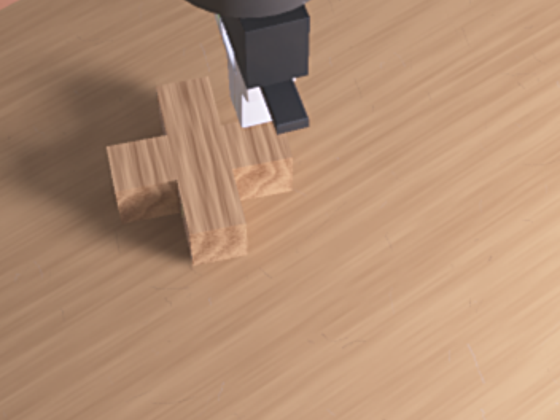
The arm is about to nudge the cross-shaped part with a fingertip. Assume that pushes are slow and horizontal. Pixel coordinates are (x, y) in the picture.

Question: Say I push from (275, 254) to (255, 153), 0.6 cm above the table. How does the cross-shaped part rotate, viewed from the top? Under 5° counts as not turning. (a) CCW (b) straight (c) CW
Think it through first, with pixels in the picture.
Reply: In the picture, it goes mostly up.
The center of mass is at (200, 169). Projected to the push's height, it's at (201, 178).
The push's line passes right of the center of mass.
Pushing up, right of the center of mass, turns it counterclockwise.
Answer: a
